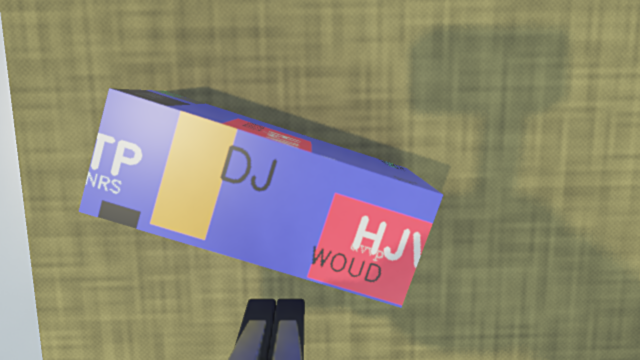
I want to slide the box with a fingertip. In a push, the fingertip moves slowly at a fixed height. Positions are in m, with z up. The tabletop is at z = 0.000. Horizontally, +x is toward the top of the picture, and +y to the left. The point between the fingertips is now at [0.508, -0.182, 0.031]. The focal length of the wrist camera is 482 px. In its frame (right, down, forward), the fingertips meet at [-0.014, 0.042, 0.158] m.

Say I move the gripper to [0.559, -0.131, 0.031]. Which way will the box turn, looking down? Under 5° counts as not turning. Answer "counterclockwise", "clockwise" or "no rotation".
clockwise

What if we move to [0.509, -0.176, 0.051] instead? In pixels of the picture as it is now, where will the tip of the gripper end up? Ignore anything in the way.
[250, 336]

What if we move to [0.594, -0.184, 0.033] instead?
[277, 36]

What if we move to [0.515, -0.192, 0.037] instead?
[305, 295]

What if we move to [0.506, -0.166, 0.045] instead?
[219, 336]

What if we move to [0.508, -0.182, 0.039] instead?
[274, 320]
